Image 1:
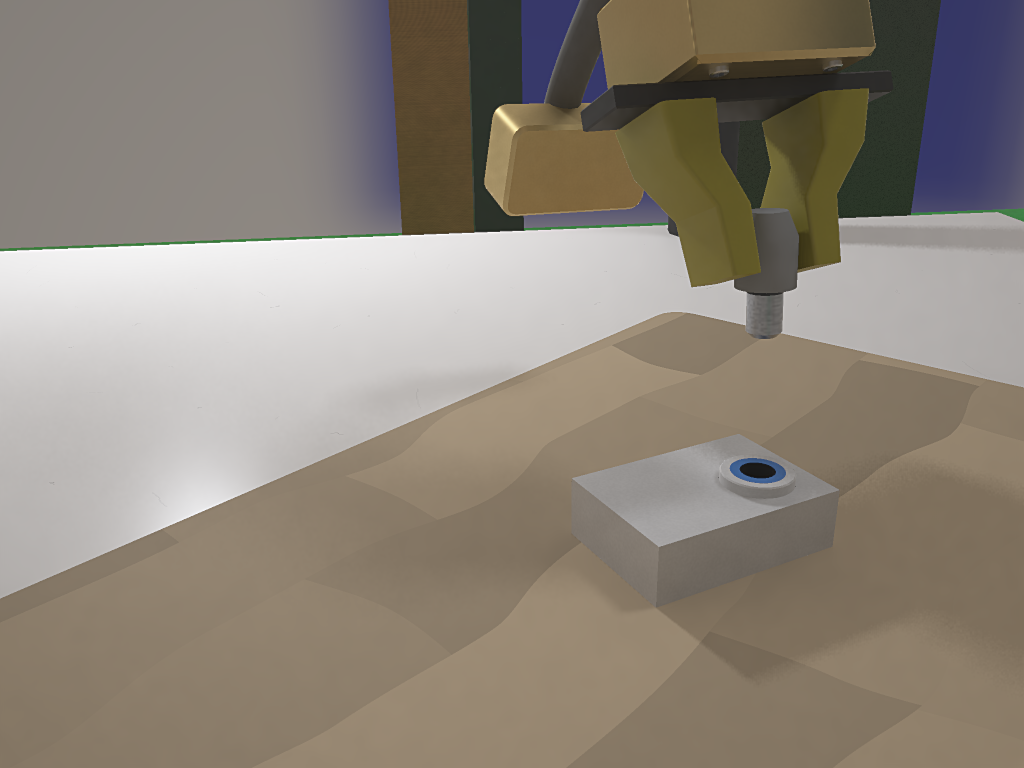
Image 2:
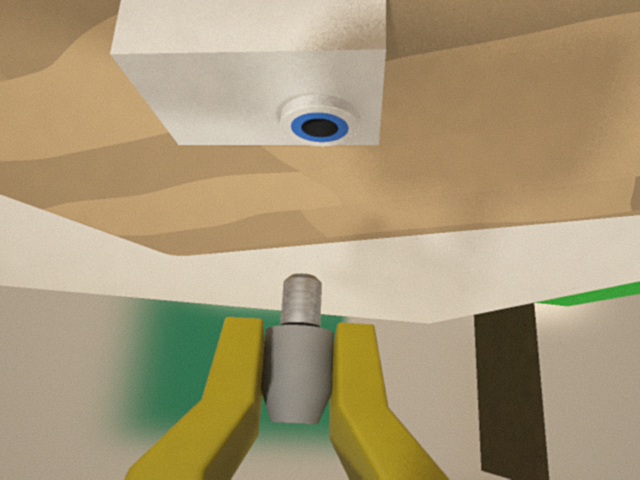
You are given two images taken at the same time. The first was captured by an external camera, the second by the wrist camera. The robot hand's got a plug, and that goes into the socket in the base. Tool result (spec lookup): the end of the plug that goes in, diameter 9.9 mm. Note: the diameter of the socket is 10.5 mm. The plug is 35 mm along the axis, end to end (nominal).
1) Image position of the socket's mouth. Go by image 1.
(757, 470)
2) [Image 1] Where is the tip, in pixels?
(763, 335)
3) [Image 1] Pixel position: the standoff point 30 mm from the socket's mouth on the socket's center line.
(766, 376)
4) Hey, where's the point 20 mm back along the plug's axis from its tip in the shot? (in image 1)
(765, 265)
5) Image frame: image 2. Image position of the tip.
(303, 277)
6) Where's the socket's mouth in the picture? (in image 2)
(319, 128)
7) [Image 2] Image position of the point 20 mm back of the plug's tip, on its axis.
(298, 357)
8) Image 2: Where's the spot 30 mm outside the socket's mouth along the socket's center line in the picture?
(314, 229)
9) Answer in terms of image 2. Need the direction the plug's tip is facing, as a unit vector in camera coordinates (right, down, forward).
[0.04, -0.93, 0.37]
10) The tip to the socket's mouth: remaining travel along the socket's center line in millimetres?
42.8 mm
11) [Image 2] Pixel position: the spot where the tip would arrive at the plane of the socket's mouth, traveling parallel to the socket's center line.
(311, 128)
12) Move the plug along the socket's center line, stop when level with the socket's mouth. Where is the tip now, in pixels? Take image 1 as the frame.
(751, 472)
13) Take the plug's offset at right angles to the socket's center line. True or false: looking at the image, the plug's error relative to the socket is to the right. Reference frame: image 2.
False
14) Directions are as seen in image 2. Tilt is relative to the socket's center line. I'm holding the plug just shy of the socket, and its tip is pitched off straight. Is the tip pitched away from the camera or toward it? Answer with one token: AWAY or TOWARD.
AWAY
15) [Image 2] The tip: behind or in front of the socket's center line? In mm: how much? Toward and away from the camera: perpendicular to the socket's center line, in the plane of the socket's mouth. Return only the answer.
behind, 0.4 mm
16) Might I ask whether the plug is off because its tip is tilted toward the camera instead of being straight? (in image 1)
Yes
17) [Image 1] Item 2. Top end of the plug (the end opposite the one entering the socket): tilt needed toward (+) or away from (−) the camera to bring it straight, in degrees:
4°
